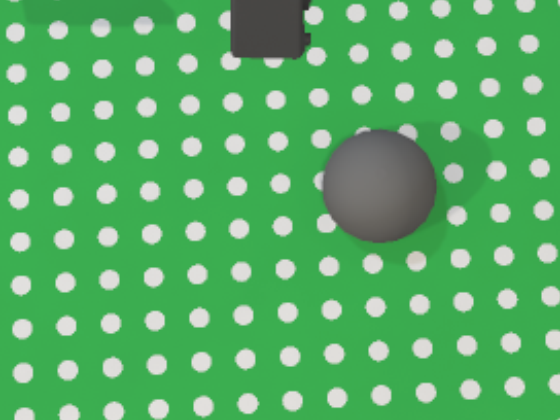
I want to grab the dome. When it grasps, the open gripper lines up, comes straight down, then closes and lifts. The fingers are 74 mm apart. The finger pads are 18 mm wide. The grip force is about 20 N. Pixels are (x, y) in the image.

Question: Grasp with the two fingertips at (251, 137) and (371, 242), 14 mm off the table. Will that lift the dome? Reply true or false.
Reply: false
